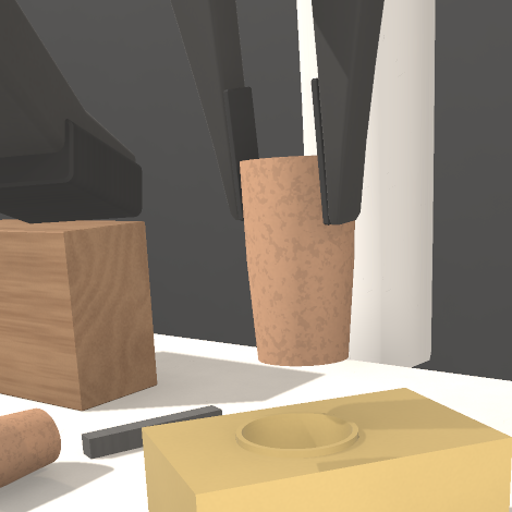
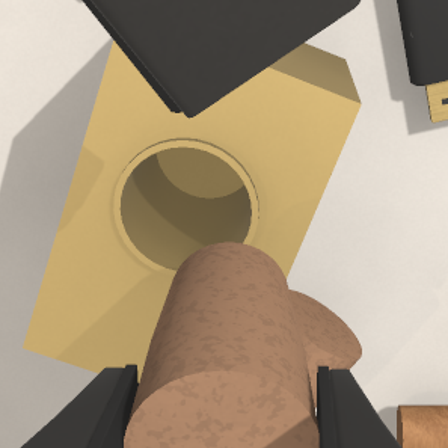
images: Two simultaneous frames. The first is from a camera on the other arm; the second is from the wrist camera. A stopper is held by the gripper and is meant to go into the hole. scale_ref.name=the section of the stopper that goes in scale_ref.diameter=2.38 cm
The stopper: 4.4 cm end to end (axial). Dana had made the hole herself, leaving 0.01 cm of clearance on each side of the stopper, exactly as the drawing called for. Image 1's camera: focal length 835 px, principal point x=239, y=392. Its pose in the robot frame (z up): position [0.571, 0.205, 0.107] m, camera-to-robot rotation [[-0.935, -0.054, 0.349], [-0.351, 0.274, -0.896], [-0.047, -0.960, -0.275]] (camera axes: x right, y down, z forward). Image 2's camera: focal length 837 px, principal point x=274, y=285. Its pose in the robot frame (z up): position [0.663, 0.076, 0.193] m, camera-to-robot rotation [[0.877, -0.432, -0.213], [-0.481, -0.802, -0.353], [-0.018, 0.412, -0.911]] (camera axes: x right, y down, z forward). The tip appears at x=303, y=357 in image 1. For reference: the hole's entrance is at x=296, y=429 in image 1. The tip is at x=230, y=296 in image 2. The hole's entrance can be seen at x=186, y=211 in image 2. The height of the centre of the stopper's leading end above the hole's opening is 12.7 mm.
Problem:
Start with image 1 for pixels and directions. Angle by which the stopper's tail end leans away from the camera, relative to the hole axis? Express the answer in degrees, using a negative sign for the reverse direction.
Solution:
3

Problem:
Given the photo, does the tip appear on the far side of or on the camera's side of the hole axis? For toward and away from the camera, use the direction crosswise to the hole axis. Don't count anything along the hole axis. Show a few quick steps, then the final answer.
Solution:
Image 1: tip at x=303, y=357, hole at x=296, y=429
Image 2: tip at x=230, y=296, hole at x=186, y=211
Let g be the gap along the axis, d the offset away from image 1's camera, and s the offset to the right in image 1
s ≈ 1.9 mm
In image 1 it looks 16.5 mm out along the axis: 0.95 g + 0.32 d = 16.5
In image 2 it looks 12.0 mm across the axis (right is positive): 0.91 d - 0.41 s = 12.0
Solving: g = 12.6 mm, d = 14.0 mm
Answer: far side
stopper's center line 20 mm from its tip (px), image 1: x=300, y=269
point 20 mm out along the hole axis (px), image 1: x=294, y=339
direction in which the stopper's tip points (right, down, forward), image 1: [0.04, 0.98, 0.22]
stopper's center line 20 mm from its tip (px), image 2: x=227, y=356
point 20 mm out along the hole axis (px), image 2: x=171, y=252
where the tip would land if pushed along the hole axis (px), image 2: x=234, y=267
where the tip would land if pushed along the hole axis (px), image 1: x=304, y=410

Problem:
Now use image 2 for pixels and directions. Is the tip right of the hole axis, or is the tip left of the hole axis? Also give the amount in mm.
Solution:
11.1 mm right
